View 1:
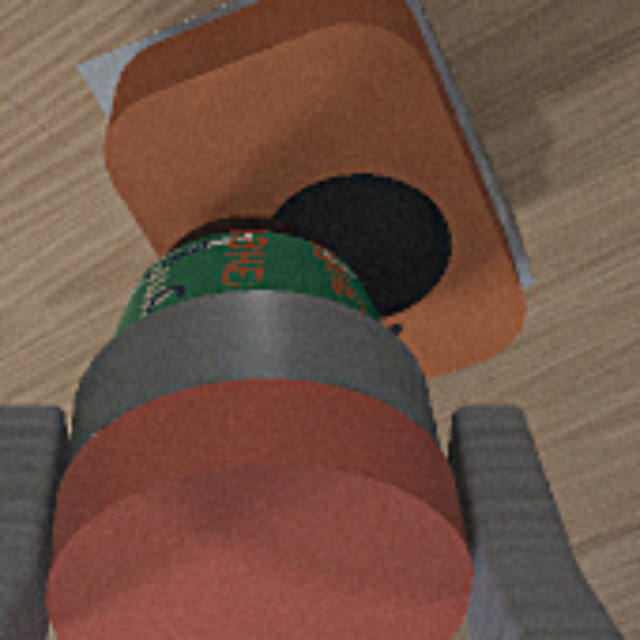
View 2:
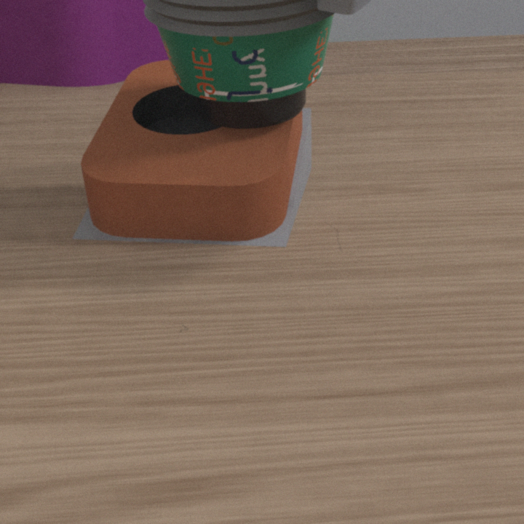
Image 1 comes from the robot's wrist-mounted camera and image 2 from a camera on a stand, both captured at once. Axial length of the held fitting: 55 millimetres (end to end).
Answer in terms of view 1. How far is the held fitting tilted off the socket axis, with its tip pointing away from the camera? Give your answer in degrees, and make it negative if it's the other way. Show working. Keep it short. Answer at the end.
If it were straight, the held fitting would be seen about 41° from end-on
It's seen about 43° from end-on
Its back end leans 43 - 41 = 2° away from the camera, so its tip points towards the camera
Answer: -2

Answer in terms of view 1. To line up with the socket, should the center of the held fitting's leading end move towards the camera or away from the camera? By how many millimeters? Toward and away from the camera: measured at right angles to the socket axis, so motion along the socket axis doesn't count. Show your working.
View 1: tip at [245, 282], socket at [356, 251]
View 2: tip at [251, 106], socket at [187, 107]
Let g be the gap along the axis, d the offset away from view 1's camera, and s the offset to the right in view 1
s ≈ -17.7 mm
In view 1 it looks 3.1 mm out along the axis: 0.63 g + 0.77 d + 0.06 s = 3.1
In view 2 it looks -1.1 mm out along the axis: 0.89 g + 0.37 d + 0.25 s = -1.1
Solving: g = 2.3 mm, d = 3.6 mm
Answer: 3.6 mm towards
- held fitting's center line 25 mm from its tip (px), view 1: [251, 406]
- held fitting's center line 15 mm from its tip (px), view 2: [247, 51]
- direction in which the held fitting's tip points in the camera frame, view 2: [0.05, 0.84, 0.53]
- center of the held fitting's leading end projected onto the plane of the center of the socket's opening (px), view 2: [251, 114]
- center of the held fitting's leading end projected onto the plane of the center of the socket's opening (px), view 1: [245, 273]

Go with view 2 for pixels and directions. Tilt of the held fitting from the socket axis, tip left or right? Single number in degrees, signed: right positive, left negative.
0
